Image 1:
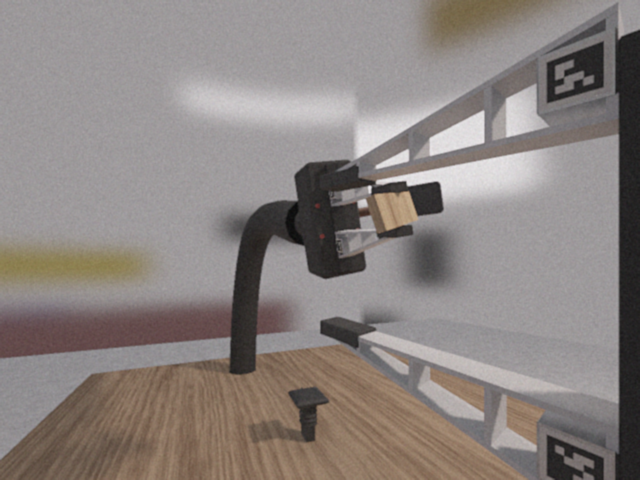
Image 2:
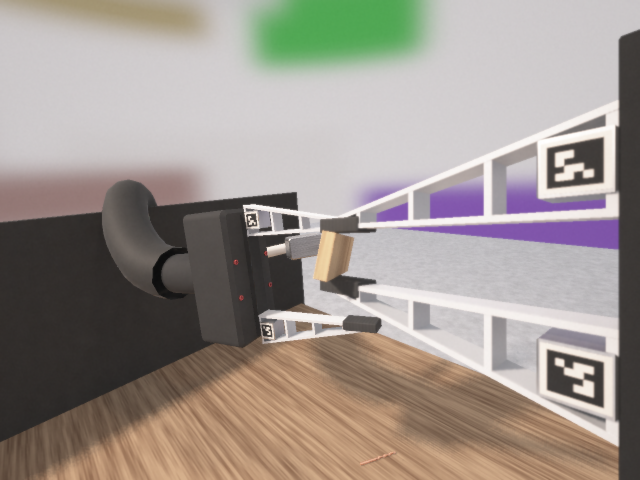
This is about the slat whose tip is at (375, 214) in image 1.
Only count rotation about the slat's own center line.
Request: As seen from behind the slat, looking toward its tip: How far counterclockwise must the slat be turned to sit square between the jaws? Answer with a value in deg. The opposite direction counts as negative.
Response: 11
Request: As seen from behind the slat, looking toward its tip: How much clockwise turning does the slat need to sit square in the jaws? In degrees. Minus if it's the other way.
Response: -11
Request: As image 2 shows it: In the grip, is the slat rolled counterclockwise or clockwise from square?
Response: clockwise
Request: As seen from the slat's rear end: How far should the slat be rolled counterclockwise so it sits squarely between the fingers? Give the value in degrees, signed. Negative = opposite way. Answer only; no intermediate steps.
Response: 11
